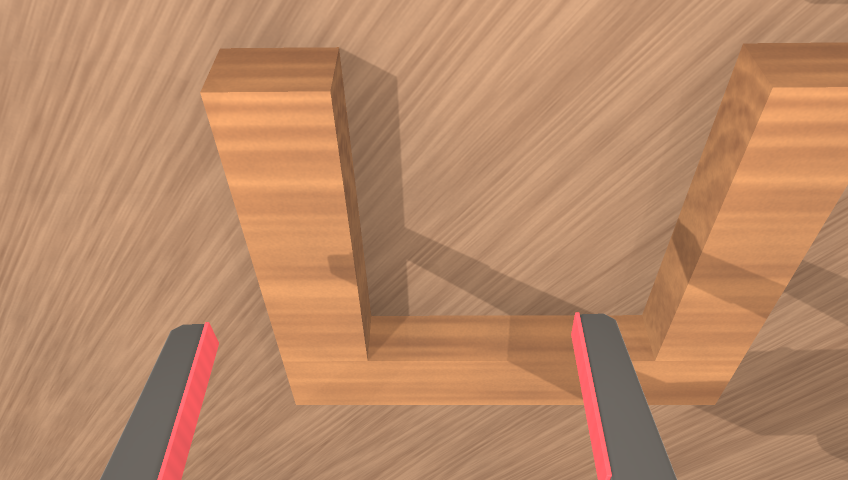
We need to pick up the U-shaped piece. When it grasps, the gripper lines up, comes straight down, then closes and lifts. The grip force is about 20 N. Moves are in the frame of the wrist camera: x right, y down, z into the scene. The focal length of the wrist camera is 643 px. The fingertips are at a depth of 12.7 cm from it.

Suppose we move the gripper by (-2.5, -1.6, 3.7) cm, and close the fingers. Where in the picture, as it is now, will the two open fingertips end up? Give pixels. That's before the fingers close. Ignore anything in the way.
(162, 250) and (438, 242)

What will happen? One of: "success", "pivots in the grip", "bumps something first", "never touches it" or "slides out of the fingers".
success

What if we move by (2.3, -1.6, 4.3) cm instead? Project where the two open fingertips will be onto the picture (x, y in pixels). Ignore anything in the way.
(353, 249) and (623, 240)

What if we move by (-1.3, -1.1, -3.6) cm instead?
(44, 288) and (539, 274)

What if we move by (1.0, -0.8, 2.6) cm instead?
(290, 284) and (589, 275)

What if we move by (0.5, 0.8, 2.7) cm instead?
(273, 347) and (569, 340)

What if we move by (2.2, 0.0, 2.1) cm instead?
(337, 319) and (647, 311)
